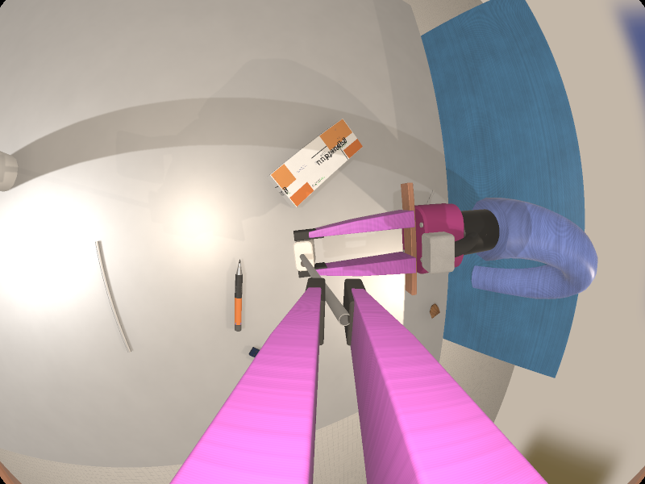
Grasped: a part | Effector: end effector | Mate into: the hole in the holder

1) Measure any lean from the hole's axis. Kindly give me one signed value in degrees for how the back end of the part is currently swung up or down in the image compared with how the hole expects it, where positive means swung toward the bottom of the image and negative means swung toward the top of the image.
-2.9°
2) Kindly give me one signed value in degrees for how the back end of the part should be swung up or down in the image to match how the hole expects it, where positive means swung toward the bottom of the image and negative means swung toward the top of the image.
+2.9°
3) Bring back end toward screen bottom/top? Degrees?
Toward screen bottom, 2.9°
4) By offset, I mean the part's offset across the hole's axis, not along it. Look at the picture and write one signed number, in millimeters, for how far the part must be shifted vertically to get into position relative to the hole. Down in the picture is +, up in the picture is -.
+6 mm
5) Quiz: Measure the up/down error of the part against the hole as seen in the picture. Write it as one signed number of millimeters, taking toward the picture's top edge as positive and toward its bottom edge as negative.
+6 mm
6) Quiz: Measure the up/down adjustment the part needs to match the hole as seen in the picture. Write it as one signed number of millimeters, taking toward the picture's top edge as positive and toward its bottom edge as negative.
-6 mm
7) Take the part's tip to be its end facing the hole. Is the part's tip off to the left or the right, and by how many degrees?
The left, 11.9°
